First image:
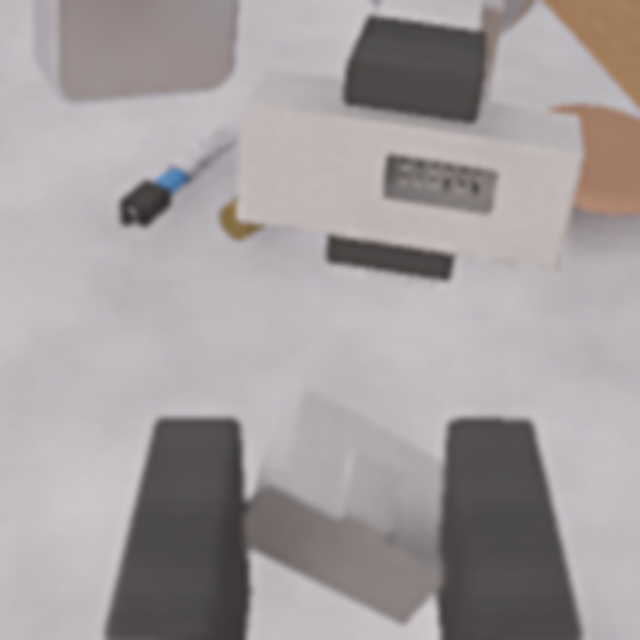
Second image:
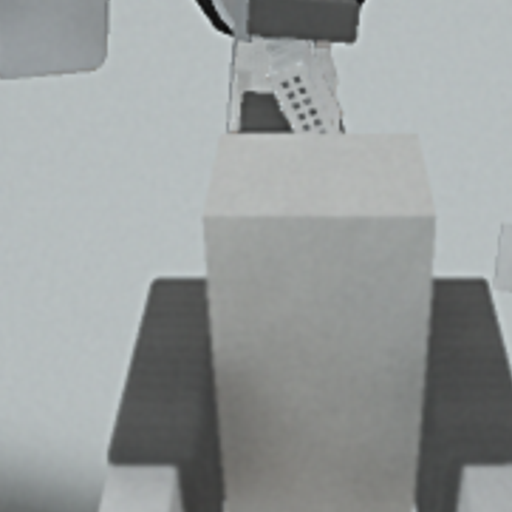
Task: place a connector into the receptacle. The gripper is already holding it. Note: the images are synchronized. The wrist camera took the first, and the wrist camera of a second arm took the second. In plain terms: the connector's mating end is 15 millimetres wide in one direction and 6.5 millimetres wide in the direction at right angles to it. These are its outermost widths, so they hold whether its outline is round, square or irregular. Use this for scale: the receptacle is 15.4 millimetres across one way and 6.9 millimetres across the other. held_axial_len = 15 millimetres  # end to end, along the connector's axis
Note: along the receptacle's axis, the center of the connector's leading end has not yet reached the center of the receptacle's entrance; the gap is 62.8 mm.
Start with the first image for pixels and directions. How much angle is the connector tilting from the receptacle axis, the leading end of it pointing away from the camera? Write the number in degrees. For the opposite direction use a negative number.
0.1
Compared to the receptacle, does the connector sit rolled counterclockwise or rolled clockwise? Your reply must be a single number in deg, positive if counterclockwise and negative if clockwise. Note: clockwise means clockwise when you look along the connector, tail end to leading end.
-24.0
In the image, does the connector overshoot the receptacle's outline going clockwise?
Yes.
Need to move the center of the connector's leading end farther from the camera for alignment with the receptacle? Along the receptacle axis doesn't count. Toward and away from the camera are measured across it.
Yes
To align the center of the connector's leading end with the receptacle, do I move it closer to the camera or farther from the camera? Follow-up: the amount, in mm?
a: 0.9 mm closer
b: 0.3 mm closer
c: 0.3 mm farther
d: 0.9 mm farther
d
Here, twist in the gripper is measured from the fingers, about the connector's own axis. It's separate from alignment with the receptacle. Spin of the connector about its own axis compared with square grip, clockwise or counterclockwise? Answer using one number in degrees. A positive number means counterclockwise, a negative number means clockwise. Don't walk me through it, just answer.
-29.8
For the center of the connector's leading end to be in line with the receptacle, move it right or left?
Right
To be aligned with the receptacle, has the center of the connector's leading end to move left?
No
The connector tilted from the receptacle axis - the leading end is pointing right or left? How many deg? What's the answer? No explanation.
Left, 1.1°
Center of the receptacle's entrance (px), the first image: (439, 184)
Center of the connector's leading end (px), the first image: (358, 447)
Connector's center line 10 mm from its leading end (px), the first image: (346, 519)
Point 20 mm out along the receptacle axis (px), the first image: (429, 249)
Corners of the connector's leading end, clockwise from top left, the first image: (303, 382), (449, 461), (410, 508), (268, 433)
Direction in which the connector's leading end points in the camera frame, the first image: [0.12, -0.59, 0.80]
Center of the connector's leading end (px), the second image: (304, 109)
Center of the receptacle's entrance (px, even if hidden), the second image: (306, 371)
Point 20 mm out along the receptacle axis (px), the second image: (308, 270)
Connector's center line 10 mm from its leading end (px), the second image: (305, 87)
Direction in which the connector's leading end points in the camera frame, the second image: [0.00, 0.52, -0.86]
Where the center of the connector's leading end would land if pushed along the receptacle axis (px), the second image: (296, 345)
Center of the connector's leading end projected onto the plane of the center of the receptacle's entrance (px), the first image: (415, 174)
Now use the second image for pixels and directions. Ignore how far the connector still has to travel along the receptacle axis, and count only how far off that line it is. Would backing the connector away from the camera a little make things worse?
No
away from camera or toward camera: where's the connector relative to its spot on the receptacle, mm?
toward camera, 3.4 mm
